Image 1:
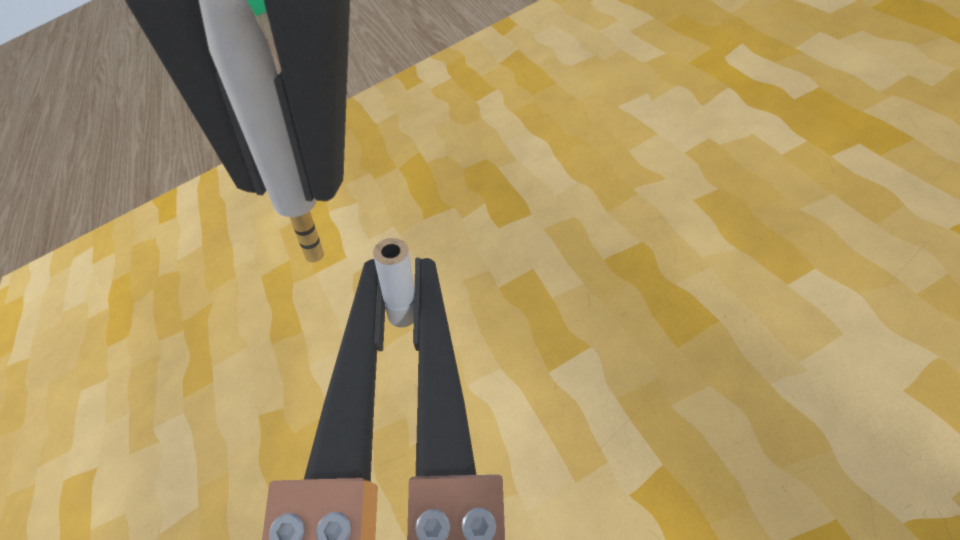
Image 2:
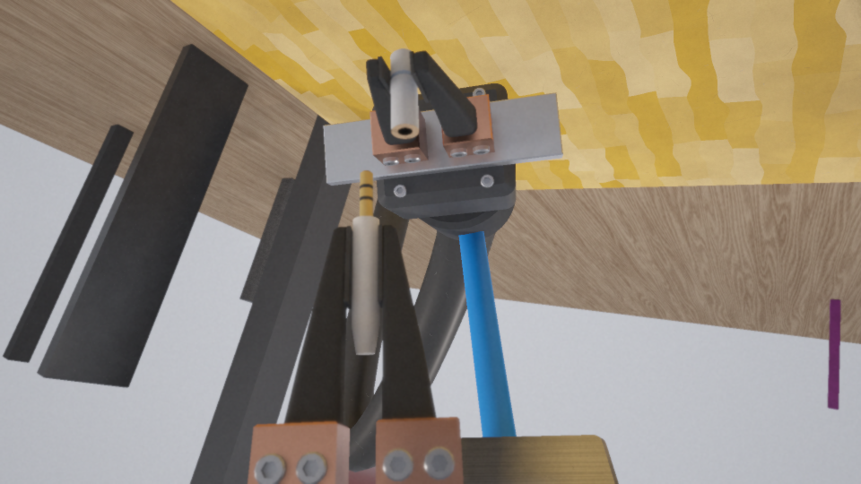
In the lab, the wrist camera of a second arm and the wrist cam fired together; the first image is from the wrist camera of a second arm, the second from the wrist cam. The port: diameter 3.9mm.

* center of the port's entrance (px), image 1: (390, 251)
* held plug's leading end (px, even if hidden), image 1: (315, 256)
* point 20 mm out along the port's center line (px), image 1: (376, 175)
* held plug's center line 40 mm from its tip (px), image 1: (241, 52)
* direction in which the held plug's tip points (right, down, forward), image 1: [-0.01, 0.62, 0.78]
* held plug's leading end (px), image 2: (366, 172)
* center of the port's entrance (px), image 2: (405, 131)
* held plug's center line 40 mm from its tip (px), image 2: (365, 320)
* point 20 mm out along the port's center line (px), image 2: (406, 203)
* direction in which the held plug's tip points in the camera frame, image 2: [-0.04, -0.95, 0.32]
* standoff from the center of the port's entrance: 6.7 mm
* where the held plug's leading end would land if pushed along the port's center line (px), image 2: (366, 150)
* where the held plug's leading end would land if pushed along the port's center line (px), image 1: (323, 279)
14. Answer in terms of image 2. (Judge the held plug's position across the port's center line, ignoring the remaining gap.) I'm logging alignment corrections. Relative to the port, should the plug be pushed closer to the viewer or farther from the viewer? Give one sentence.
It should be pushed closer to the viewer.
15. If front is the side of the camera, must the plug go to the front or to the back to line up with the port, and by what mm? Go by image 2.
To the front, 9.9 mm.
